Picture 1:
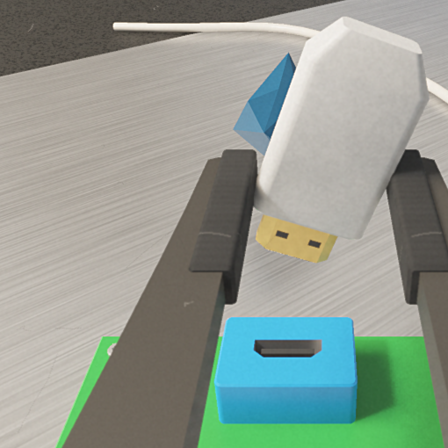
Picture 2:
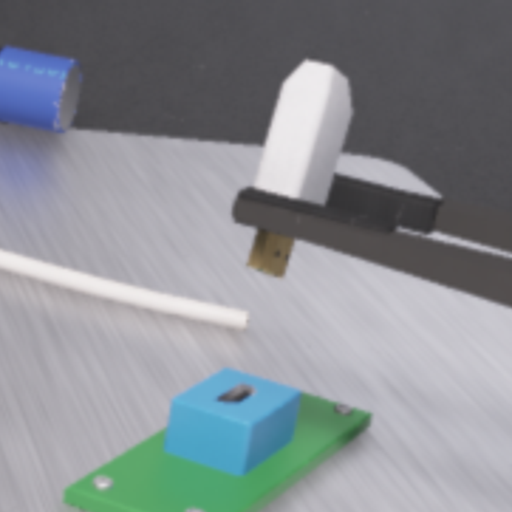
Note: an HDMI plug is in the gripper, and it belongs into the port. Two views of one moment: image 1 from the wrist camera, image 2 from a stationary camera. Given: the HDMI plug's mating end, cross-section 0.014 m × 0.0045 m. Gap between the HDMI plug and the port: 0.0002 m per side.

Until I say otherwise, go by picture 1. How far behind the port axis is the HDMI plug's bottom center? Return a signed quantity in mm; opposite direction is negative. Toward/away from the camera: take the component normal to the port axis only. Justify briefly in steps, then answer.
Picture 1: bottom at [291, 249], port at [287, 348]
Picture 2: bottom at [266, 273], port at [237, 394]
Let g be the gap along the axis, d the offset away from picture 1's camera, and s the offset to the right in picture 1
s ≈ 1.4 mm
In picture 1 it looks 17.5 mm out along the axis: 0.68 g + 0.73 d - 0.01 s = 17.5
In picture 2 it looks 1.5 mm across the axis (right is positive): -0.96 d + 0.29 s = 1.5
Solving: g = 27.0 mm, d = -1.1 mm
Answer: -1.1
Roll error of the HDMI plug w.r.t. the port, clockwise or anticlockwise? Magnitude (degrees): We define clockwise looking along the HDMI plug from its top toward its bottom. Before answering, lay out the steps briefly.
Across its bottom, its midline runs from [255, 239] to [326, 259]
Matched to the port, that would run from [255, 239] to [326, 259]
So it's rolled about 0°
Answer: 0°
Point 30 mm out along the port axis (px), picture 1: [283, 233]
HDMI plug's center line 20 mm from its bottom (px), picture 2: [294, 180]
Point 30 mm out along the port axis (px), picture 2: [261, 259]
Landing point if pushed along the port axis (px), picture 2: [245, 393]
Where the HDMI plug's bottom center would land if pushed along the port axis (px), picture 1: [294, 352]
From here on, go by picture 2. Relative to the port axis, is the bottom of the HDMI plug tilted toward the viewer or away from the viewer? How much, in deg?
19° toward
